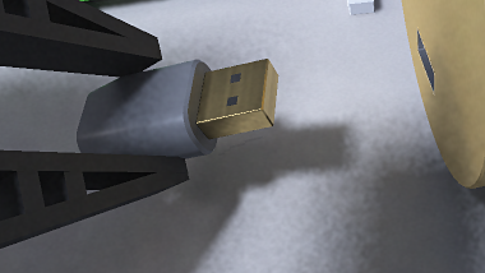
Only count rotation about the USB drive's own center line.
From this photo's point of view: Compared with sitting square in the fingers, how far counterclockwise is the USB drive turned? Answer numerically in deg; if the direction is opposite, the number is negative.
-30
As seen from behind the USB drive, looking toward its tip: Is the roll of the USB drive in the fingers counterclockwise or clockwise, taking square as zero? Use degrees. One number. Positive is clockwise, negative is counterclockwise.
-30
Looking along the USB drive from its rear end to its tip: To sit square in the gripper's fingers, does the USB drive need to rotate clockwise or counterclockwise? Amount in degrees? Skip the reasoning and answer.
Clockwise, 30 degrees
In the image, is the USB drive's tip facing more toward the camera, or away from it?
Toward
